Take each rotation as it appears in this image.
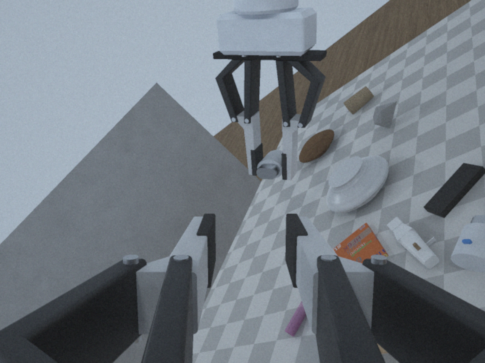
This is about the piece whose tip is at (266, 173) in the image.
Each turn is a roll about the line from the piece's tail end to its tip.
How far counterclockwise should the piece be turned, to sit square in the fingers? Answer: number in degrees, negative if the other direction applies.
-5

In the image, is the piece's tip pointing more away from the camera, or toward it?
Toward

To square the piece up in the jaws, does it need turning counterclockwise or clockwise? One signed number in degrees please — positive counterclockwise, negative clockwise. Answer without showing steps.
-5
